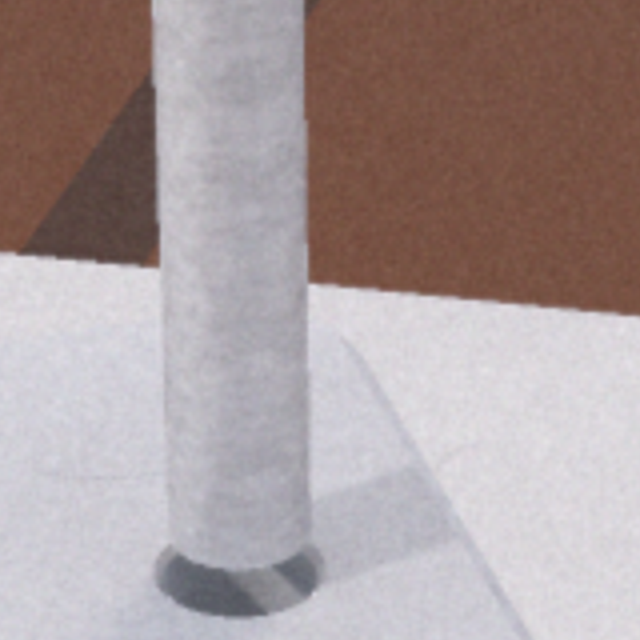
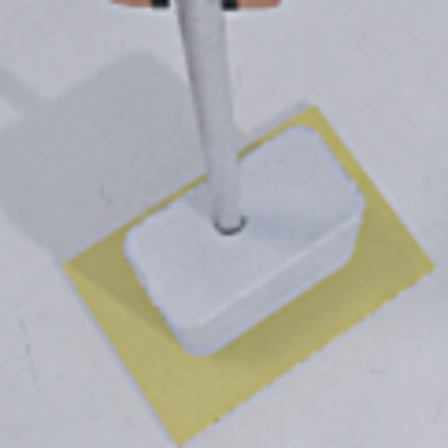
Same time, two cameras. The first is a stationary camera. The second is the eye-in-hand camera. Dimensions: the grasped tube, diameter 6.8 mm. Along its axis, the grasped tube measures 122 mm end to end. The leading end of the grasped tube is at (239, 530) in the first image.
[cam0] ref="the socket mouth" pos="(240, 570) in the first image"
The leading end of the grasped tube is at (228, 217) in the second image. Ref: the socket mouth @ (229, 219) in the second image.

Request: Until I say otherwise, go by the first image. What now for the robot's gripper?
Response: It's lined up and straight, so slide it straight in.
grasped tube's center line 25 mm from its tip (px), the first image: (229, 61)
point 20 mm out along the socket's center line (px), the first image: (236, 199)
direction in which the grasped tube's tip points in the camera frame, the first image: [0.01, 0.90, 0.44]
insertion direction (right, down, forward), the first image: [0.00, 0.90, 0.43]
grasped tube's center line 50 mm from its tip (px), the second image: (218, 142)
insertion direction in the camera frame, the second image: [-0.03, 0.27, 0.96]
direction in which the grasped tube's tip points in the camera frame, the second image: [-0.04, 0.26, 0.96]
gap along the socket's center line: 2 mm
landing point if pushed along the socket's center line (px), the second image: (228, 219)
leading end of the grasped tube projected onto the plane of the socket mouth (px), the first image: (240, 570)
